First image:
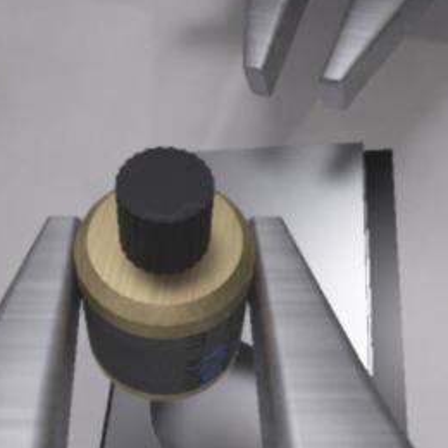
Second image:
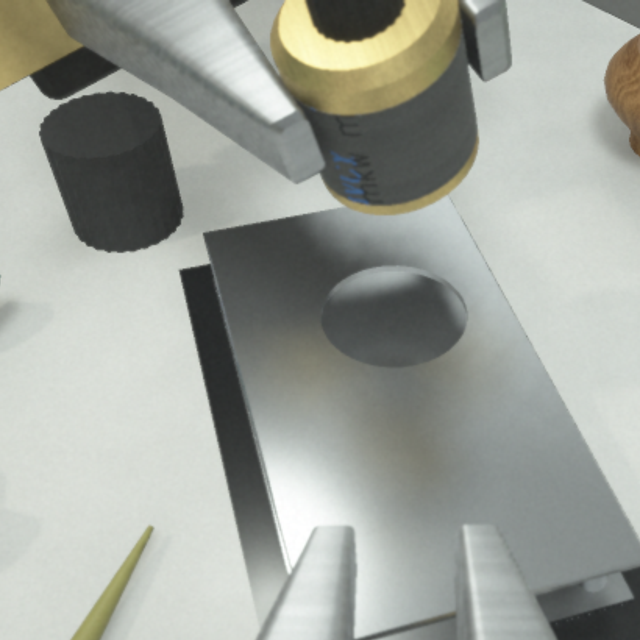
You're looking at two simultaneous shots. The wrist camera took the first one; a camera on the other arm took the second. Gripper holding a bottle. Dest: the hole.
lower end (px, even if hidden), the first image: (164, 332)
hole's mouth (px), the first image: (213, 401)
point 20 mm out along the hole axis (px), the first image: (190, 371)
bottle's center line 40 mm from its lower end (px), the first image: (164, 184)
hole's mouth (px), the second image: (394, 314)
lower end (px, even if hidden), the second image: (400, 158)
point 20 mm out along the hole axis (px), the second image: (393, 231)
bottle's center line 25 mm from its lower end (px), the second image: (364, 29)
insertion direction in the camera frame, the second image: [0.00, 0.60, 0.80]
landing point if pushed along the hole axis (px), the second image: (400, 319)
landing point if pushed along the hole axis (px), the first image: (210, 392)

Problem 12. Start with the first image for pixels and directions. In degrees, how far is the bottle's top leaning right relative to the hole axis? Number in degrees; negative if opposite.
16

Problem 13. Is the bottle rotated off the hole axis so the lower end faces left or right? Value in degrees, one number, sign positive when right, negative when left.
-16

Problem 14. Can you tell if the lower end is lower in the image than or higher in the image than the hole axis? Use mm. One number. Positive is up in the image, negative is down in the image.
2.0

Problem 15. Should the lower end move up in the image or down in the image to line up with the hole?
down

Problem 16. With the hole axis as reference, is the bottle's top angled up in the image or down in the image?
up

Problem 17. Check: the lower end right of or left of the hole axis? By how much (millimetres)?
left, 0.5 mm

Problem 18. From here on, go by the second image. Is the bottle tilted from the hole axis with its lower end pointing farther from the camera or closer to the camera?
farther

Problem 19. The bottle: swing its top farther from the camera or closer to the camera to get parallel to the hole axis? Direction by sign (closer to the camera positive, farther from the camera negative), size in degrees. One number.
-13
